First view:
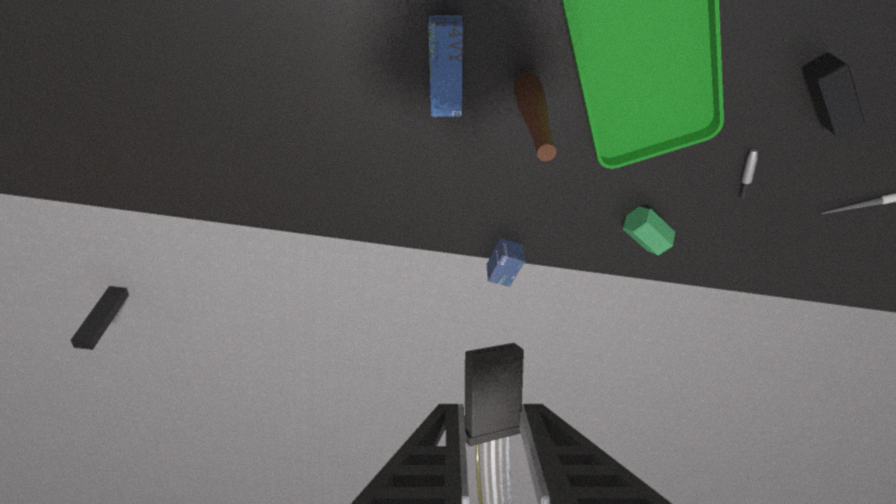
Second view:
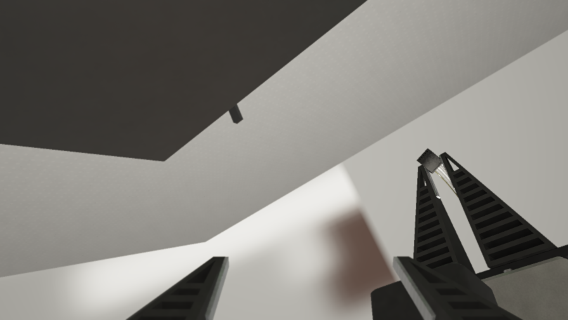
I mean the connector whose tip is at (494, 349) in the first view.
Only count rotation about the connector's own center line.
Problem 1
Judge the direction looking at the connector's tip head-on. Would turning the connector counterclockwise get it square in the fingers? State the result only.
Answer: no
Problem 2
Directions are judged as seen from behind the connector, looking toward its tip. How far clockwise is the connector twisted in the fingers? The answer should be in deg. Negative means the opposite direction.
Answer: 23
